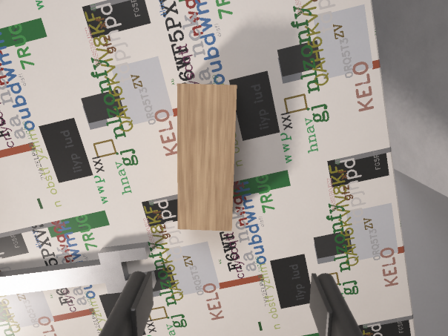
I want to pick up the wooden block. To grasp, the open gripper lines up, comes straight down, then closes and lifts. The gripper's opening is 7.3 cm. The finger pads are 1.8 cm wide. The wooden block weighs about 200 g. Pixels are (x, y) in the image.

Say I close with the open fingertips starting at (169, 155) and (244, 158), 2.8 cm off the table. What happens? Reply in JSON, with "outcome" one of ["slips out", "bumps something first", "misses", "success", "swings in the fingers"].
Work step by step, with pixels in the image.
Way in: clear.
The fingers overlap it by 1.8 cm from their tips.
Width at the pads: 5.2 cm
Once gripped, the pads press on it head-on.
Weight: about 200 g
Center of mass: (207, 155), 0.2 cm horizontally from the middle of where it's gripped
The pads can hold that.
Answer: {"outcome": "success"}
